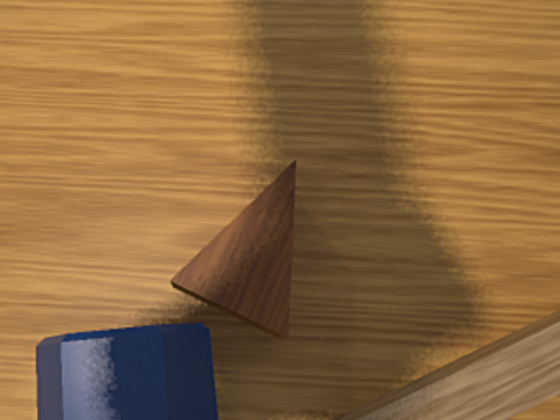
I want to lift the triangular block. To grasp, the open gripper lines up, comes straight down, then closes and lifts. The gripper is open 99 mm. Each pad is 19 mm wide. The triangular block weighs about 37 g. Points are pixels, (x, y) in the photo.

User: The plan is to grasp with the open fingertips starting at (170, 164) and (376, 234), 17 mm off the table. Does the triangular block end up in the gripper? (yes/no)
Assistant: yes
